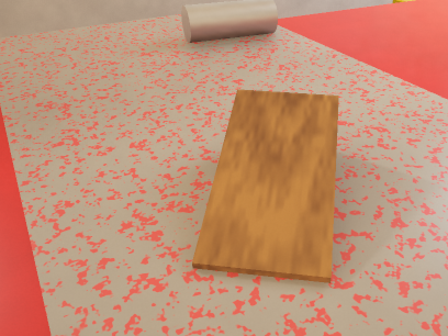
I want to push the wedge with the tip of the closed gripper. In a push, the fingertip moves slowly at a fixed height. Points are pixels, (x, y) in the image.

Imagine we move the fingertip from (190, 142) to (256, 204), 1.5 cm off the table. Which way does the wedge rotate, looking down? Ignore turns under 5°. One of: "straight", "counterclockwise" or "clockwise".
counterclockwise
